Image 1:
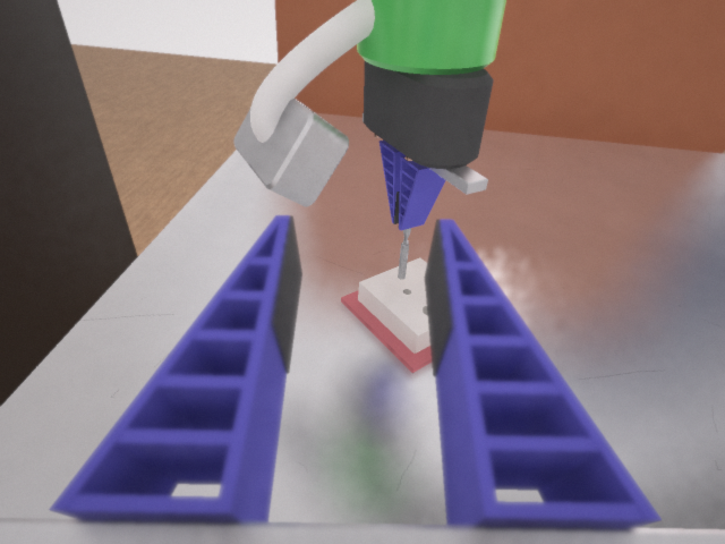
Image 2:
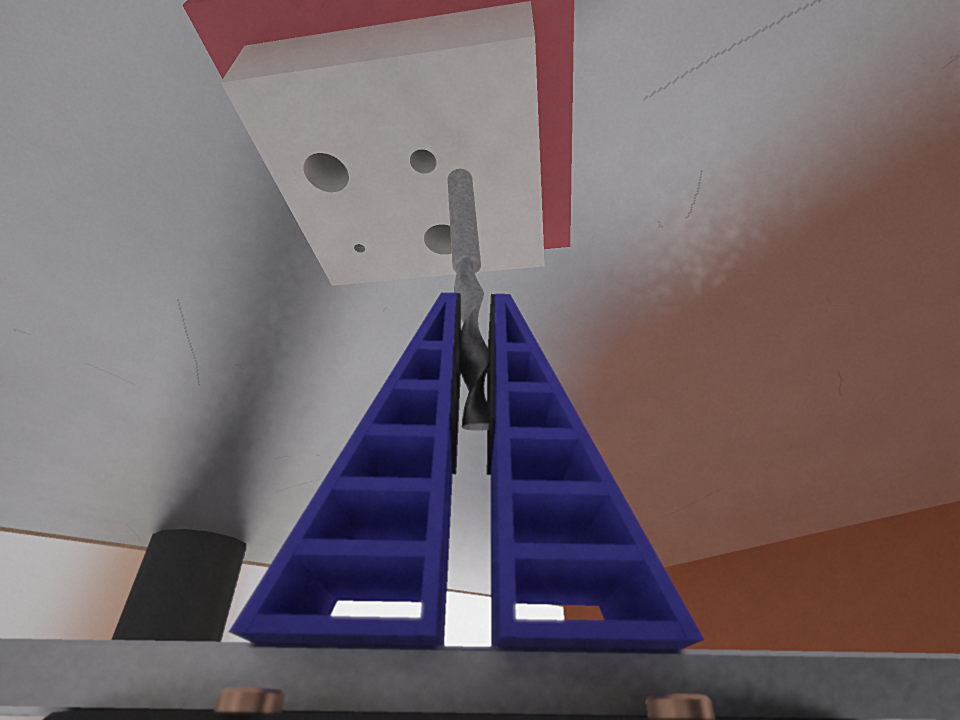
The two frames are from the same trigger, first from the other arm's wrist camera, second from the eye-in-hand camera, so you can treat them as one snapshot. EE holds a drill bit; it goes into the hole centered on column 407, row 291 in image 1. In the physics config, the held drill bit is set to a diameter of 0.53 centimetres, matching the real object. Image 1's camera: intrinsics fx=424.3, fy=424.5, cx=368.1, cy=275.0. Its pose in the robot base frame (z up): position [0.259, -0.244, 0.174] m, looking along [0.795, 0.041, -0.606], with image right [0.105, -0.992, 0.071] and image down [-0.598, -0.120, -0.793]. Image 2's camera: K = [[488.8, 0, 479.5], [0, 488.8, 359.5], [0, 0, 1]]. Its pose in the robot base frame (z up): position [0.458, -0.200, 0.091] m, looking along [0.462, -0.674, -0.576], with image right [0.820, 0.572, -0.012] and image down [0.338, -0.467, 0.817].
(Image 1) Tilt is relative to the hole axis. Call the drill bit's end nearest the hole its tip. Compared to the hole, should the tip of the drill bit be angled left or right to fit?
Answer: Left.
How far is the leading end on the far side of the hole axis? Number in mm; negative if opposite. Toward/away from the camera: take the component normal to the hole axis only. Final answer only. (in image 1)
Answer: +6.4
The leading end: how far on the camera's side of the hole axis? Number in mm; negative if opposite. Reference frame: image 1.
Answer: -6.4
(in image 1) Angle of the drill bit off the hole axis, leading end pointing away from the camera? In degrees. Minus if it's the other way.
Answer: -5
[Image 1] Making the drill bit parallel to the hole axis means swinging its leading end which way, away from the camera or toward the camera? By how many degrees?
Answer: away, 5°
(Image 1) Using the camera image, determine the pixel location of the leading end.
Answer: (401, 277)
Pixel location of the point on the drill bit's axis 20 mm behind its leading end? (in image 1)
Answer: (404, 252)
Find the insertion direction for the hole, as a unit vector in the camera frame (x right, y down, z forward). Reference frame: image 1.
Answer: [-0.07, 0.79, 0.61]
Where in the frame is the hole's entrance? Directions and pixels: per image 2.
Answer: (423, 161)
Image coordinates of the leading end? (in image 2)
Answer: (459, 178)
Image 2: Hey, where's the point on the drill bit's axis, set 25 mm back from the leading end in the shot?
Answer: (466, 262)
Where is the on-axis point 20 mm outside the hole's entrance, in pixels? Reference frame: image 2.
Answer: (415, 220)
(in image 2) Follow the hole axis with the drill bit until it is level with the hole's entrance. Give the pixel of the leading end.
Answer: (460, 161)
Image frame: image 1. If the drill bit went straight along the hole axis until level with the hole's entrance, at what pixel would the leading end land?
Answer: (400, 284)
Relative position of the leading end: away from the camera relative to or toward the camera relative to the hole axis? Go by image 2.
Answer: toward
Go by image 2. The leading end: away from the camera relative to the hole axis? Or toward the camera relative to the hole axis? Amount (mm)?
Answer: toward, 1.4 mm
